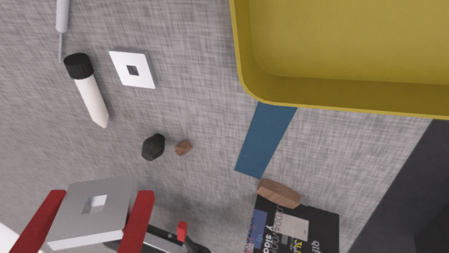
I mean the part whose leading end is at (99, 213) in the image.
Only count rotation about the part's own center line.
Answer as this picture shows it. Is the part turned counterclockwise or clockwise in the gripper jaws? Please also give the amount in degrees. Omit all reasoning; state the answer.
Counterclockwise, 9 degrees
